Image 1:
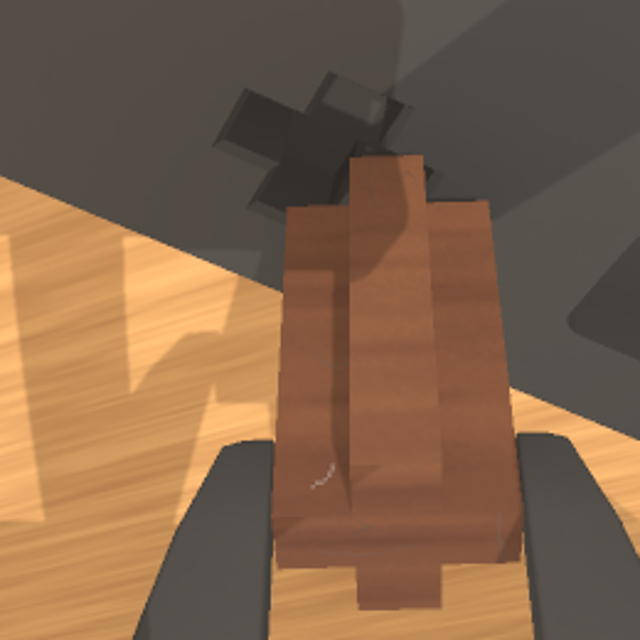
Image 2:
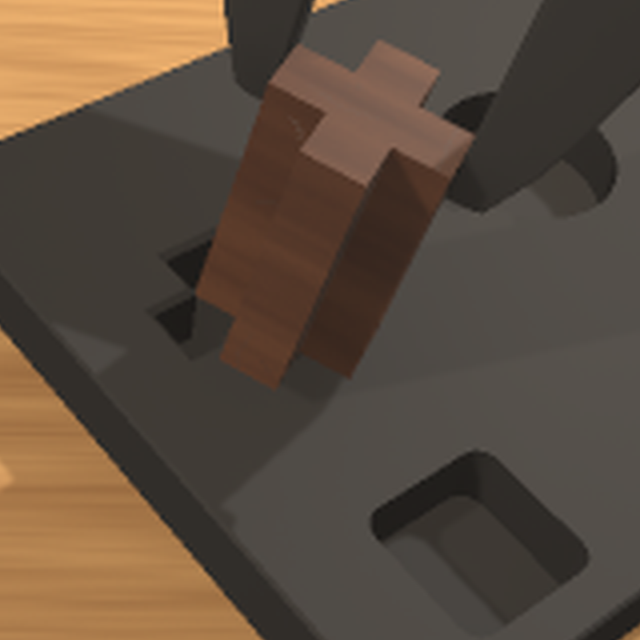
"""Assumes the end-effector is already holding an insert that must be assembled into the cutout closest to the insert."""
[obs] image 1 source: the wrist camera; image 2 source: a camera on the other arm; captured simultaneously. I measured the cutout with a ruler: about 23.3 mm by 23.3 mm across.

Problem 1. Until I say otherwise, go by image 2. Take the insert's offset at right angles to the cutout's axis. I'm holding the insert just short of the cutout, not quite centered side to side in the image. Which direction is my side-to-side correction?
Leftward.

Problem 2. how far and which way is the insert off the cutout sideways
6 mm right

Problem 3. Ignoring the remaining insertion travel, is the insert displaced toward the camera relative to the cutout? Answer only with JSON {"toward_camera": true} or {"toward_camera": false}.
{"toward_camera": true}

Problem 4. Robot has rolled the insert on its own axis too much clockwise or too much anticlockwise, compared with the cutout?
anticlockwise

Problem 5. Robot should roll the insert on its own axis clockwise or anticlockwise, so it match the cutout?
clockwise

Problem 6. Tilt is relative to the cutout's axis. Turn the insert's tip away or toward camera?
toward

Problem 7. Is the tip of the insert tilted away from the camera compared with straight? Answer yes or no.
yes

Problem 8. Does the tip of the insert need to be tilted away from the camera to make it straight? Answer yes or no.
no

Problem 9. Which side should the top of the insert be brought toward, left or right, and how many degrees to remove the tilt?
Left, 8°
